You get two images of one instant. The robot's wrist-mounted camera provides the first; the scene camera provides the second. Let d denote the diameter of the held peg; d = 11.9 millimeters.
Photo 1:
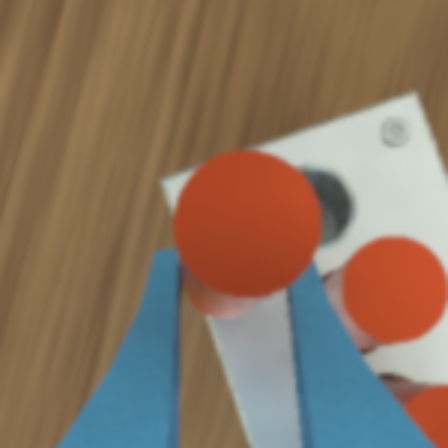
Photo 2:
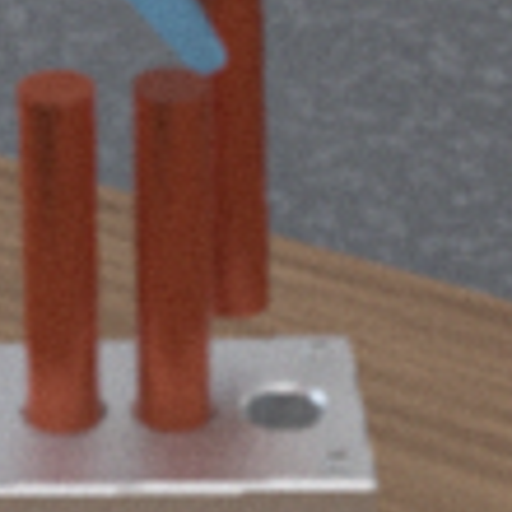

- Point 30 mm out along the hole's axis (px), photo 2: [285, 239]
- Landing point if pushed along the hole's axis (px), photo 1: [223, 283]
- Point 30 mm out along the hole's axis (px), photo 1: [325, 179]
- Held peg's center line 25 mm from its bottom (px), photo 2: [229, 163]
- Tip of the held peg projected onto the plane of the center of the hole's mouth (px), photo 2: [233, 350]
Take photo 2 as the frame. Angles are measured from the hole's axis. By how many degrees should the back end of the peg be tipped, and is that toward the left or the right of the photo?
2°, toward the right.
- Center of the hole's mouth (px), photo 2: [283, 407]
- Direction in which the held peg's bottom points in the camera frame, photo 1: [0.04, 0.13, 0.99]
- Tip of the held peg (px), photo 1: [222, 278]
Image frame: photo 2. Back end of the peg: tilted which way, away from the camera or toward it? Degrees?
Toward the camera, 2°
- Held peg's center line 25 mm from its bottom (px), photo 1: [227, 269]
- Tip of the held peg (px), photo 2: [233, 300]
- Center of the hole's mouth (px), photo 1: [312, 207]
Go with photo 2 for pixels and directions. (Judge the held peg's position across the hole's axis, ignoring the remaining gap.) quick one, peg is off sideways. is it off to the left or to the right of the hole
to the left
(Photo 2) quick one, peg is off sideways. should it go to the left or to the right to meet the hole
to the right
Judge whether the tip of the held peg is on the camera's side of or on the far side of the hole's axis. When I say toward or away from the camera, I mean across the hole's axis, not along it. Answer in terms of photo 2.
Far side
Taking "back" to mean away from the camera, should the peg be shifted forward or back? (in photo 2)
forward
